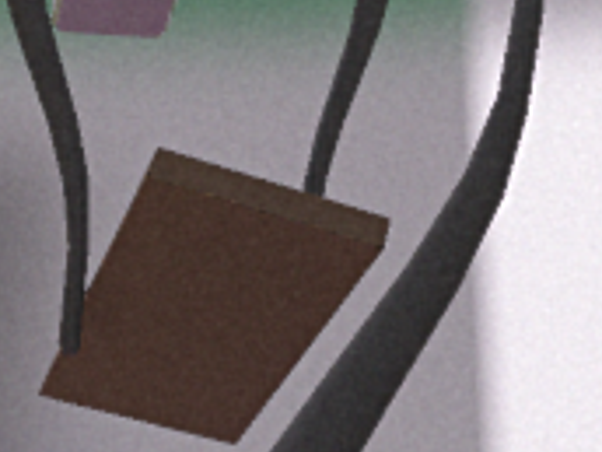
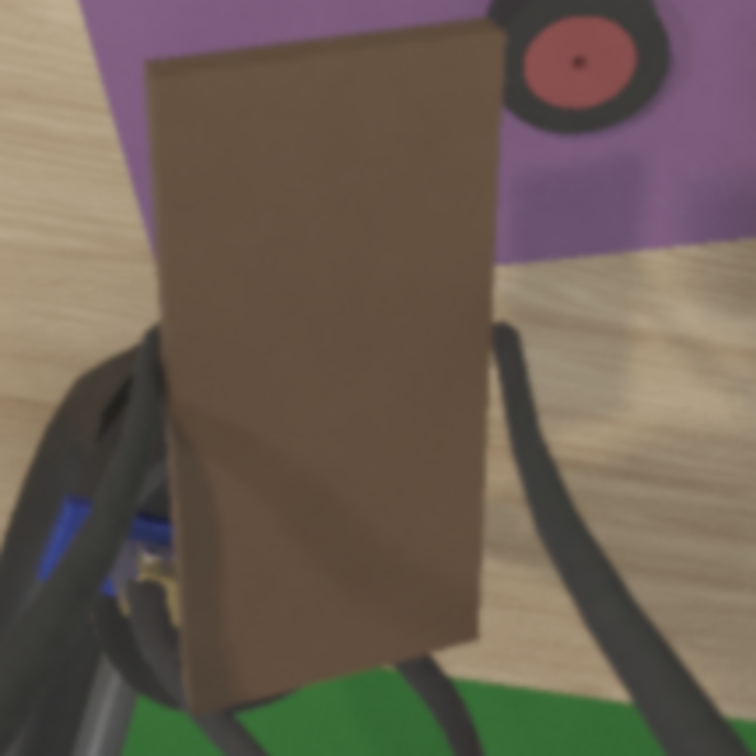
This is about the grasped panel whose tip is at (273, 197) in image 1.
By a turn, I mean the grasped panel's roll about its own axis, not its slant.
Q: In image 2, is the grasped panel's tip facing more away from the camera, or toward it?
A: Away
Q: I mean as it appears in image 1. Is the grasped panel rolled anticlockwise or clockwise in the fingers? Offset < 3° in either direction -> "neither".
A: Clockwise
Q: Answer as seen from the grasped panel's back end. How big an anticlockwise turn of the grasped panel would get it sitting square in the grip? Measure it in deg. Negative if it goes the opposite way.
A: -18
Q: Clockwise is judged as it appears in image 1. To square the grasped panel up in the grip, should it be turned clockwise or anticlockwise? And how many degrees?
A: Anticlockwise, 18°
